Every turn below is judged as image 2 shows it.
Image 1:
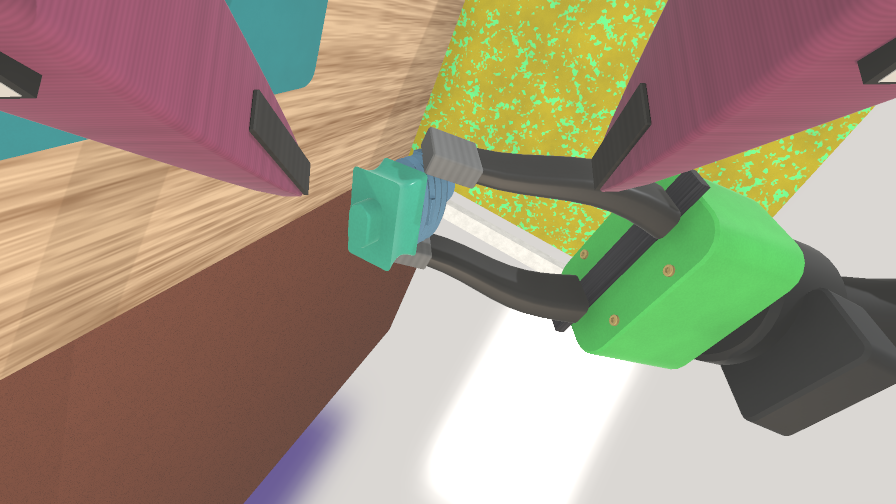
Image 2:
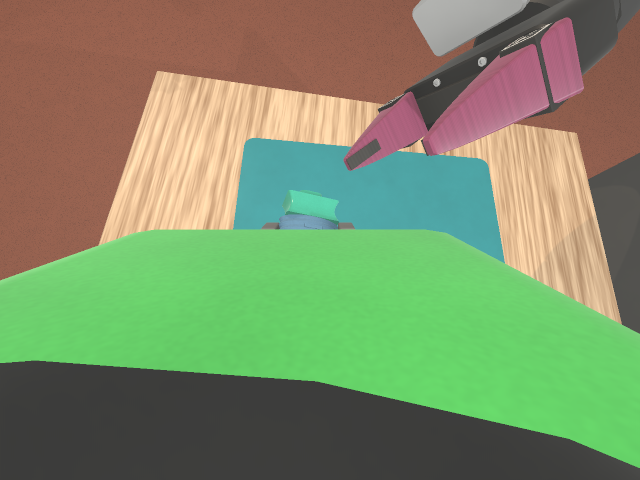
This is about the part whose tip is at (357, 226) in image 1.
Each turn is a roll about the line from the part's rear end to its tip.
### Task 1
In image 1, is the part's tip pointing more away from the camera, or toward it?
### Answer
Toward
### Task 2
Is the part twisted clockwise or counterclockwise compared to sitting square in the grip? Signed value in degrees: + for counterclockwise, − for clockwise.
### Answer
-19
